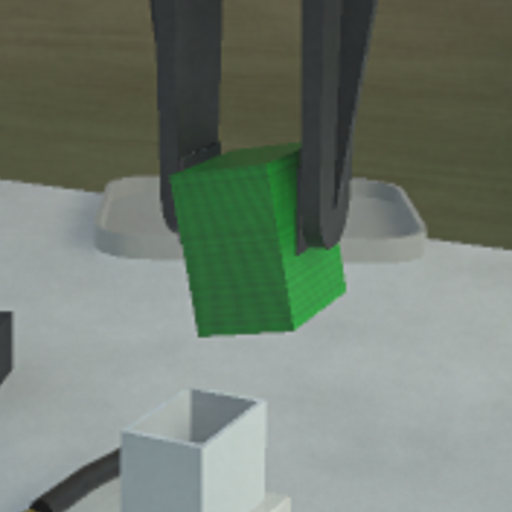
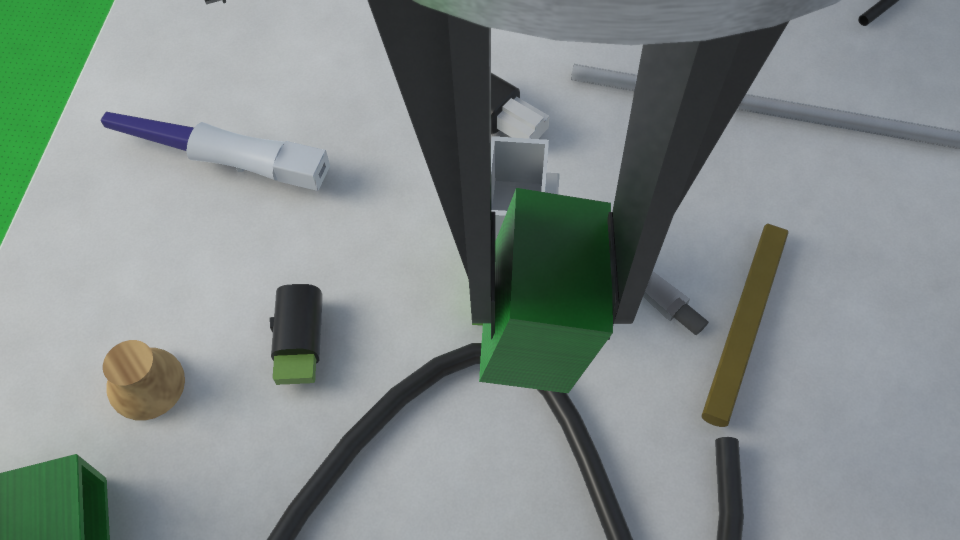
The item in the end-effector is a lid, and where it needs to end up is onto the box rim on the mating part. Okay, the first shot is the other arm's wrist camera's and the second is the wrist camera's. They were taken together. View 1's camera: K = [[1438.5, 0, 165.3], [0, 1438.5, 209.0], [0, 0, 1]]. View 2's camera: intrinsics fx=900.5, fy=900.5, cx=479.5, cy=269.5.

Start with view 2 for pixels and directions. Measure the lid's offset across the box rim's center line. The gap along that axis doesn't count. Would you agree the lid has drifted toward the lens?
Yes

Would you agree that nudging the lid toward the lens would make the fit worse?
Yes

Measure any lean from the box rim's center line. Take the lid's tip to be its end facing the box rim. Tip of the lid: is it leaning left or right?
Left.

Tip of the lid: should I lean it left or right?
Right.

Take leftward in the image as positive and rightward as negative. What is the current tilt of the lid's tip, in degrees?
12°

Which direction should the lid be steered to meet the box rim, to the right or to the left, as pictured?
It should be steered to the left.

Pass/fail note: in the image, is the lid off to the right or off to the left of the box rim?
Off to the right

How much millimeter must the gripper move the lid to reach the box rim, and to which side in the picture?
3.7 mm to the left

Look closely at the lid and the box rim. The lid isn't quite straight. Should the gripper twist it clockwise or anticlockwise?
clockwise

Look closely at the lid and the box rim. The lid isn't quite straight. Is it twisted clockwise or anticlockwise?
anticlockwise

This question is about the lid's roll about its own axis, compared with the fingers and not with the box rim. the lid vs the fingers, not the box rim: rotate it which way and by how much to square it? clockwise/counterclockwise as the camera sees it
counterclockwise, 3°

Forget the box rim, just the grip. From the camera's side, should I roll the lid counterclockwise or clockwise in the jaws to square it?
counterclockwise

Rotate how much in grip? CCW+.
+3°
